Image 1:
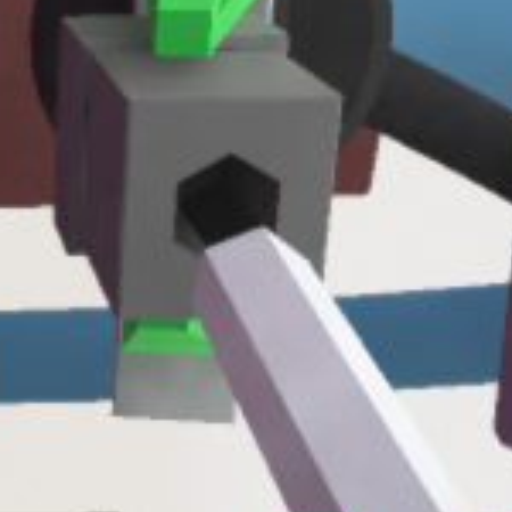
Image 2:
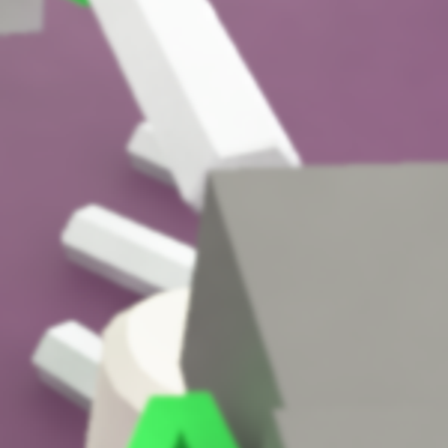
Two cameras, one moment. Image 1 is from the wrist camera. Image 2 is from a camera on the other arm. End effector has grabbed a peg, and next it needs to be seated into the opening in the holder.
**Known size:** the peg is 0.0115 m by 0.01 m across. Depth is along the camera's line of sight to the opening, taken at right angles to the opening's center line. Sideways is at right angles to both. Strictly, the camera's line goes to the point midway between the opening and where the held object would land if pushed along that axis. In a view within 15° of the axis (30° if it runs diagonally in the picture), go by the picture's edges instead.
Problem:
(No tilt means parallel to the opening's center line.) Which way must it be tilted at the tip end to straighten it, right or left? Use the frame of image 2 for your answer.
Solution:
left

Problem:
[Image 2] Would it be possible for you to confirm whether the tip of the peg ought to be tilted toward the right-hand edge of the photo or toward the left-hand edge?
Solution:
It ought to be tilted toward the left-hand edge.

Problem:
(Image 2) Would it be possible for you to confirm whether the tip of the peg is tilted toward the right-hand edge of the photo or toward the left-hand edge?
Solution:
It is tilted toward the right-hand edge.

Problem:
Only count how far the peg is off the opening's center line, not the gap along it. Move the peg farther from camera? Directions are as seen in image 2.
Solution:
Yes

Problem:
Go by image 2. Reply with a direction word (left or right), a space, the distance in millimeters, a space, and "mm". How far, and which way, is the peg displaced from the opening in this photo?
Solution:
left 3.6 mm

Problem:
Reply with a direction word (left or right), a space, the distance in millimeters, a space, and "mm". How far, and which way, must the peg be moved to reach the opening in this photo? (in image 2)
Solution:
right 3.6 mm

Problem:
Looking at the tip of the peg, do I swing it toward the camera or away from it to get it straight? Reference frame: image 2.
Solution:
Toward
